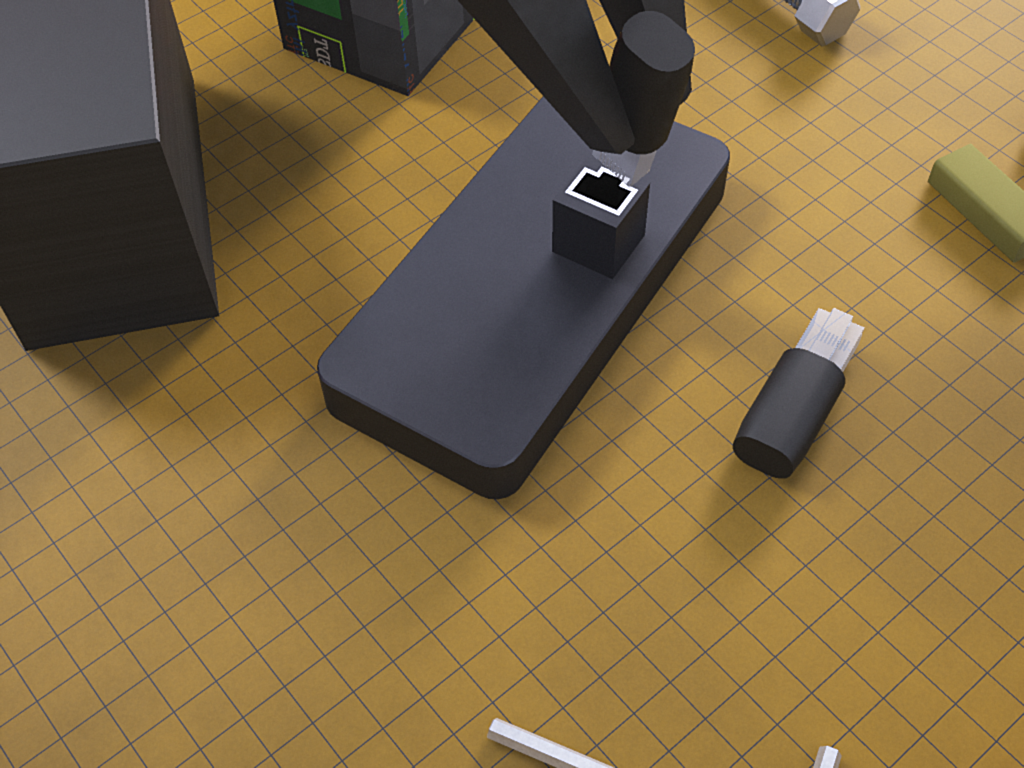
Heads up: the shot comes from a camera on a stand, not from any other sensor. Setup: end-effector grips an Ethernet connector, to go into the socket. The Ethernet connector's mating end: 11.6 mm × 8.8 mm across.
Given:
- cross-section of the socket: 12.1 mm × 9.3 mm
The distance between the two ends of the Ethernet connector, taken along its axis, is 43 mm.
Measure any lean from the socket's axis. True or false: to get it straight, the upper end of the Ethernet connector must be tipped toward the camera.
False
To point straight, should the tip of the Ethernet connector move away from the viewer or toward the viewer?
toward
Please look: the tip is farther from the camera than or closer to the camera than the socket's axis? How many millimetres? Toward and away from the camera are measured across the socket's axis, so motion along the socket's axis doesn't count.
closer, 1.9 mm
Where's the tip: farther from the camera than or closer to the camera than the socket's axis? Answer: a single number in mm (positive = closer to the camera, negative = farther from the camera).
1.9
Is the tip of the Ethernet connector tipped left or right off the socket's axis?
left
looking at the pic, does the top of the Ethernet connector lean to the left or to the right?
right
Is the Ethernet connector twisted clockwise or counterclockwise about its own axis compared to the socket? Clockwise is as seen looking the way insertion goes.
clockwise
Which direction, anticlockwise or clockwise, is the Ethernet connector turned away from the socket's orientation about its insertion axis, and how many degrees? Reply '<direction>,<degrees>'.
clockwise,13
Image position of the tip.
[620, 163]
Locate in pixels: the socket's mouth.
[601, 191]
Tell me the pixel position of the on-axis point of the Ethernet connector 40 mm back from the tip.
[655, 51]
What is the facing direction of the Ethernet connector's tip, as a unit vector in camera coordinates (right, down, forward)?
[-0.09, 0.39, 0.92]
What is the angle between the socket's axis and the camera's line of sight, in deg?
43°
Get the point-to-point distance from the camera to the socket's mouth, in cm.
30.0 cm
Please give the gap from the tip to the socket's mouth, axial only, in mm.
11.3 mm
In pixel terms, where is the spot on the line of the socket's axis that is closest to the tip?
[603, 156]
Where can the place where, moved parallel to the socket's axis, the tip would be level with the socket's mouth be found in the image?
[618, 198]
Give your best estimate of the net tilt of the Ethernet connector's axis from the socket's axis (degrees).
13°
